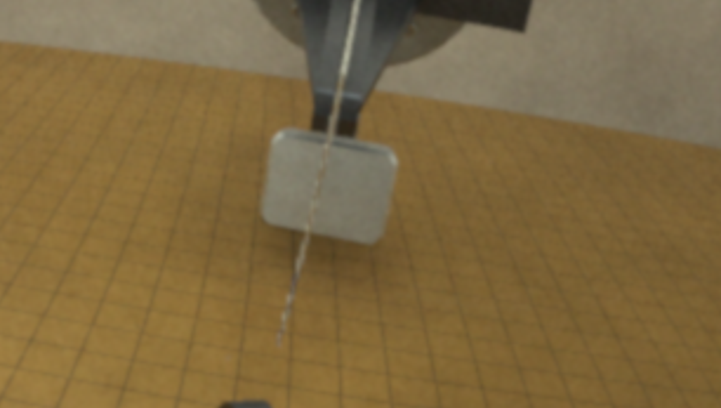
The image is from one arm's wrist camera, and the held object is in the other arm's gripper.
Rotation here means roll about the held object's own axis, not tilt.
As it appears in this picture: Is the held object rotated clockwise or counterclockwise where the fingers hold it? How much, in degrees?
clockwise, 3 degrees
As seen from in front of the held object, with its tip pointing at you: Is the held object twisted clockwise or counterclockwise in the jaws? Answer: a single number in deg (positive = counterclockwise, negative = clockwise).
-3
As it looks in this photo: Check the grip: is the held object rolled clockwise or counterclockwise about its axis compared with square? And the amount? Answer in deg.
clockwise, 3 degrees
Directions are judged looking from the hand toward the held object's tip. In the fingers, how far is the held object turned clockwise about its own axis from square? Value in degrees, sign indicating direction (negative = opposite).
-3
